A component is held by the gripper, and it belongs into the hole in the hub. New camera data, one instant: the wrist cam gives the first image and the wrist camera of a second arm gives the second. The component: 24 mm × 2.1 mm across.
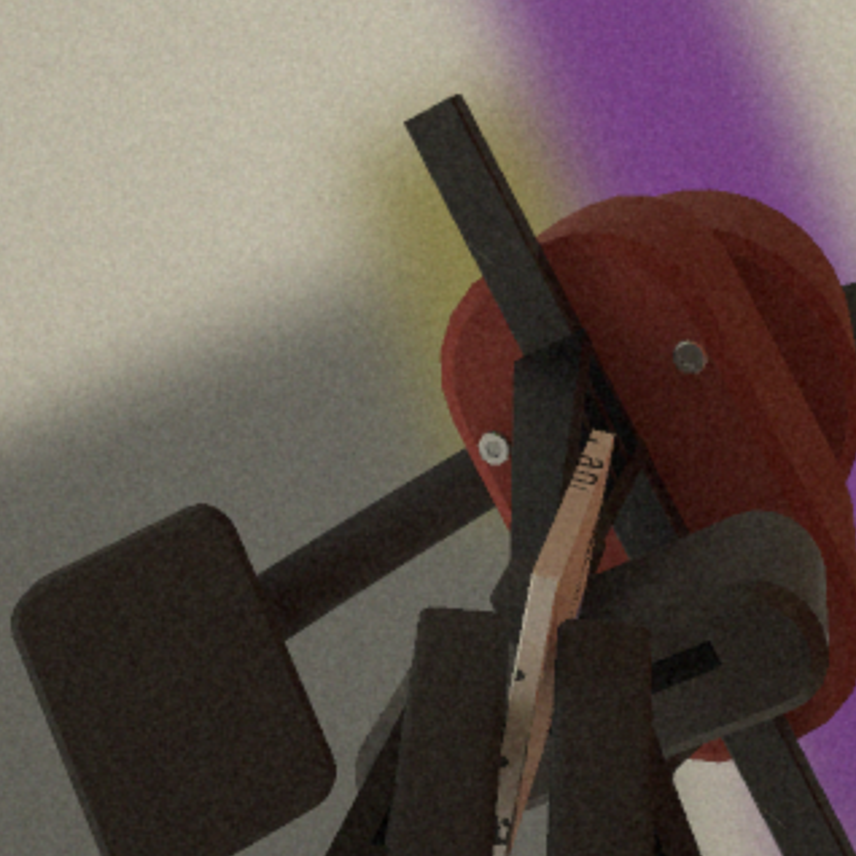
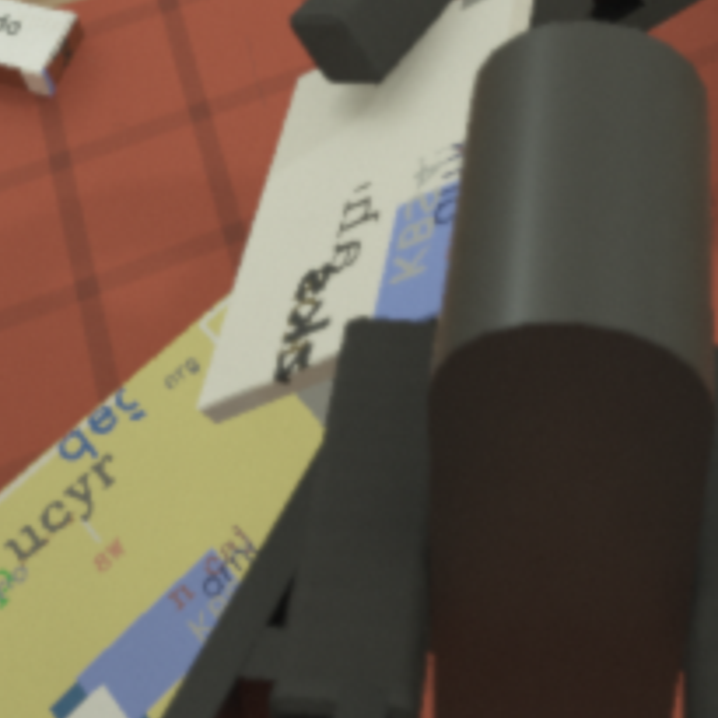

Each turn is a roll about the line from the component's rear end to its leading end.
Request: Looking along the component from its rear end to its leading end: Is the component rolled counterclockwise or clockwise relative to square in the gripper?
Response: clockwise

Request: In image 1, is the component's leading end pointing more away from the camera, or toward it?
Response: away

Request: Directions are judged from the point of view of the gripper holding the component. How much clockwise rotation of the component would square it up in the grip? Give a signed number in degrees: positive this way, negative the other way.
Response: -7

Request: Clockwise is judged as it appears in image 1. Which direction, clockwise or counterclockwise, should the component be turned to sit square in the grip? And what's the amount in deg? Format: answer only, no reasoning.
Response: counterclockwise, 7°

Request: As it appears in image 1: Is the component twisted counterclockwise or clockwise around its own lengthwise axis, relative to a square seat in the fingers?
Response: clockwise
